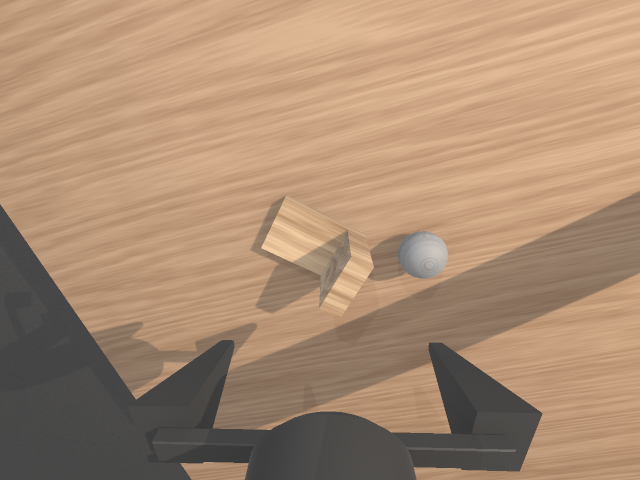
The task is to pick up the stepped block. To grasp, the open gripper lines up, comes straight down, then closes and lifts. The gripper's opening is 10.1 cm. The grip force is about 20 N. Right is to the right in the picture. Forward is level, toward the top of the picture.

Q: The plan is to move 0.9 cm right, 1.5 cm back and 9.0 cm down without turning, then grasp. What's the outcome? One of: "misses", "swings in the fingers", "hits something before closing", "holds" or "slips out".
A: holds

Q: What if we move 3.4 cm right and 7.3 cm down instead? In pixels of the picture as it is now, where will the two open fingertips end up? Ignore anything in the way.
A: (307, 274) and (446, 275)

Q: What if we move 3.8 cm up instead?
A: (207, 408) and (456, 413)

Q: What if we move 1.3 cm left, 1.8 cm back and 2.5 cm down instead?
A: (227, 336) and (390, 338)

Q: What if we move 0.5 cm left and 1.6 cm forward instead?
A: (220, 318) and (422, 319)
